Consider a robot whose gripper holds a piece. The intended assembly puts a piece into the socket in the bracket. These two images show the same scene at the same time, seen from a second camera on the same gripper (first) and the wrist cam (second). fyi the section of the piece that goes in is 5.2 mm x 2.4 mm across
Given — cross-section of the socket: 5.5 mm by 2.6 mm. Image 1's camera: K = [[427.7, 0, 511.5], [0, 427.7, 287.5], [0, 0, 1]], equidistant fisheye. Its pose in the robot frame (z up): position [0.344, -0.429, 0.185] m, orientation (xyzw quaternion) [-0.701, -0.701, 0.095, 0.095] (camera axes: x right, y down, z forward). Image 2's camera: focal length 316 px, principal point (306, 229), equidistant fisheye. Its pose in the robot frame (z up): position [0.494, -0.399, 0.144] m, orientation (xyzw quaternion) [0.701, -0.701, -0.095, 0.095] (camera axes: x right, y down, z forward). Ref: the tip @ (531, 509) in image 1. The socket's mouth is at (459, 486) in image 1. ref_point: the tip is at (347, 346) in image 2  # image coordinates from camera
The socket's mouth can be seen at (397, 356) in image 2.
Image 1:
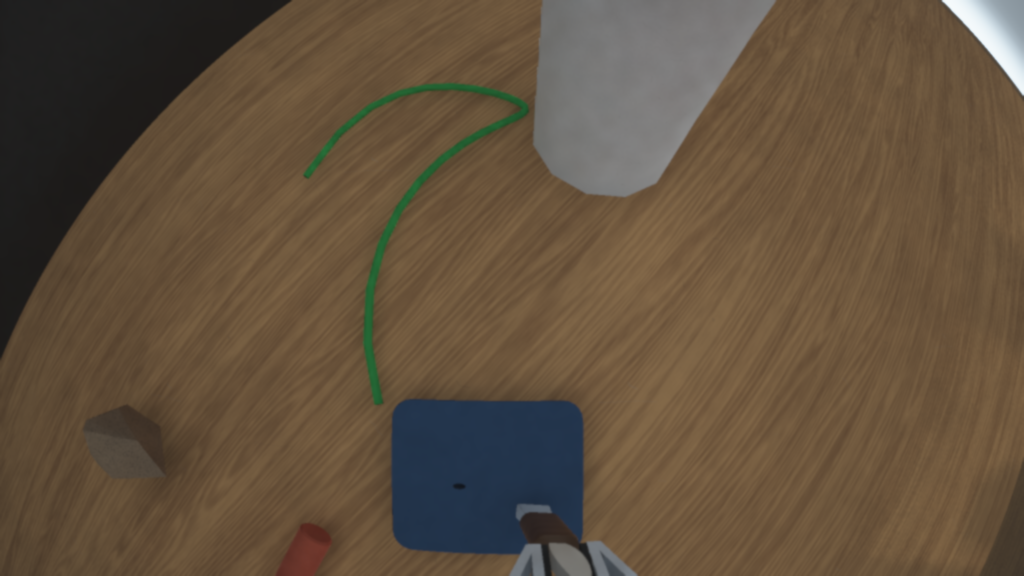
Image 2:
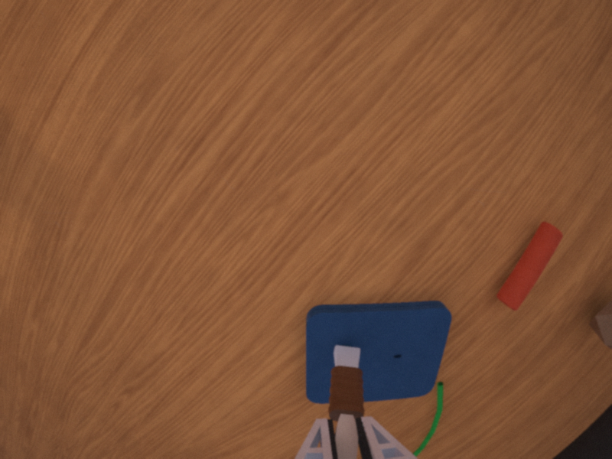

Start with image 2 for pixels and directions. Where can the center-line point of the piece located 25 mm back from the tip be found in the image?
(346, 376)
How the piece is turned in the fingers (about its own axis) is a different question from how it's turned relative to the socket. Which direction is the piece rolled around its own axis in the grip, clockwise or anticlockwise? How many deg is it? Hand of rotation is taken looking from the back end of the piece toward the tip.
6 degrees clockwise
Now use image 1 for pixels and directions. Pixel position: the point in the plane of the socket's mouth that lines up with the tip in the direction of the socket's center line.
(531, 509)
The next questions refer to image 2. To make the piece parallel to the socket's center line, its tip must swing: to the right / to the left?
left
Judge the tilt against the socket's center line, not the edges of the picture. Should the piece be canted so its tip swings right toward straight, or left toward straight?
Left
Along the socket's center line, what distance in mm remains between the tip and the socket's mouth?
0.4 mm
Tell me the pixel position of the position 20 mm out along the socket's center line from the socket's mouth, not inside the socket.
(406, 379)
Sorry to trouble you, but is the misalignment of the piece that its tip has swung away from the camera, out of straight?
Yes
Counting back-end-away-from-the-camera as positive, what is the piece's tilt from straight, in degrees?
-2 degrees
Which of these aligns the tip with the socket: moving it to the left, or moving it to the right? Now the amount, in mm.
25.4 mm right
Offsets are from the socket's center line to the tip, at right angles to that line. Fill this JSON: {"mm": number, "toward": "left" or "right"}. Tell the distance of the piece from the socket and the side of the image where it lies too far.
{"mm": 25.4, "toward": "left"}
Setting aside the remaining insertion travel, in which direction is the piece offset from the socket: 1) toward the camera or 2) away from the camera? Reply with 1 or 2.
1
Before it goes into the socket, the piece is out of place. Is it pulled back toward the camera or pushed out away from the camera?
Pulled back
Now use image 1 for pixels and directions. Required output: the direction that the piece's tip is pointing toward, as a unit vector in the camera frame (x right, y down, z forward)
[-0.11, 0.27, 0.96]
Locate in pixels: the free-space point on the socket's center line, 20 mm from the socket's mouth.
(452, 496)
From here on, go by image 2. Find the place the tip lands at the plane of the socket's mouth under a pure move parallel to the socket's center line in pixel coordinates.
(346, 345)
